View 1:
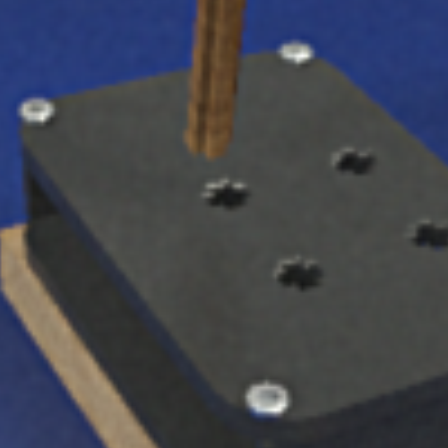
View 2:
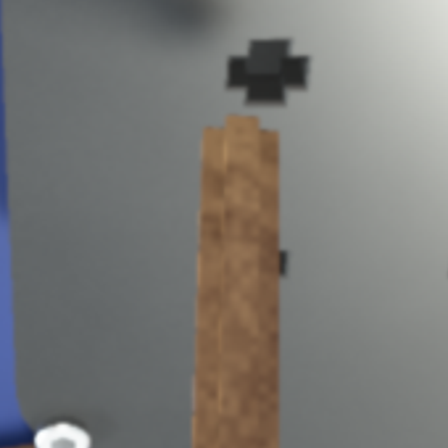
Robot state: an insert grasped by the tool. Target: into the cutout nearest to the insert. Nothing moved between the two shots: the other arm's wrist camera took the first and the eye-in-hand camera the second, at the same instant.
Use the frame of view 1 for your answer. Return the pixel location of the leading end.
x=208, y=145

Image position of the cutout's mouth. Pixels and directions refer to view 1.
x=228, y=195

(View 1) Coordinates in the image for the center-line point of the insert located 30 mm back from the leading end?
x=220, y=17

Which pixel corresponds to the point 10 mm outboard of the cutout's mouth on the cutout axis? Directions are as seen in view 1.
x=229, y=147

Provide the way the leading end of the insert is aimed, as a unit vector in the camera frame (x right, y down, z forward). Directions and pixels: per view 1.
[-0.09, 0.79, 0.60]

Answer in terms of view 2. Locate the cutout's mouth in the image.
x=268, y=73

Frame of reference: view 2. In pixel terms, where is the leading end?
x=240, y=135

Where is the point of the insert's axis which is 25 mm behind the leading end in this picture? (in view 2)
x=236, y=366

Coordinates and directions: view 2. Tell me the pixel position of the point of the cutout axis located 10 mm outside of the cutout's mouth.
x=277, y=135

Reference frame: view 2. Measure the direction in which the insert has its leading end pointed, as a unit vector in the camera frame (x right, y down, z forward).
[0.05, -0.81, 0.58]

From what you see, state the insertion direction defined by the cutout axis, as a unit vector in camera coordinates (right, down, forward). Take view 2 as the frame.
[-0.02, -0.65, 0.76]

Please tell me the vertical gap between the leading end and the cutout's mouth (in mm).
11.0 mm

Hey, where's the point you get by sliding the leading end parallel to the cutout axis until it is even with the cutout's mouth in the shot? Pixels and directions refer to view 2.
x=231, y=66

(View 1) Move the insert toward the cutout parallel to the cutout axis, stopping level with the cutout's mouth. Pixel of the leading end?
x=207, y=197

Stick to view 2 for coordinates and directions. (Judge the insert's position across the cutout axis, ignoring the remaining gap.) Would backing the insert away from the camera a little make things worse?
No

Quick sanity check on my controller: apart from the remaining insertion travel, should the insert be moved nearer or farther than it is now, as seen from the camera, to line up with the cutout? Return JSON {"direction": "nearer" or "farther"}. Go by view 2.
{"direction": "farther"}

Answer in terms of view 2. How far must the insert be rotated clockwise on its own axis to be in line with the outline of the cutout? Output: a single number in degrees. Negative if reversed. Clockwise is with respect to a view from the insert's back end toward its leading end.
0

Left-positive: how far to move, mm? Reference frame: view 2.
-3.5 mm

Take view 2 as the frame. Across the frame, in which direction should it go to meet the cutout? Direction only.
right

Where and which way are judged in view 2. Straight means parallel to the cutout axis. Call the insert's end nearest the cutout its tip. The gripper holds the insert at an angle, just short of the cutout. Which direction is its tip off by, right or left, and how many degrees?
Right, 6 degrees

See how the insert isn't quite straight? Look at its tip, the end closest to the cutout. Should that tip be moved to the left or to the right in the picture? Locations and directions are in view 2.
Left

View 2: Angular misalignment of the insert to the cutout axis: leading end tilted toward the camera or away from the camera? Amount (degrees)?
toward, 13°
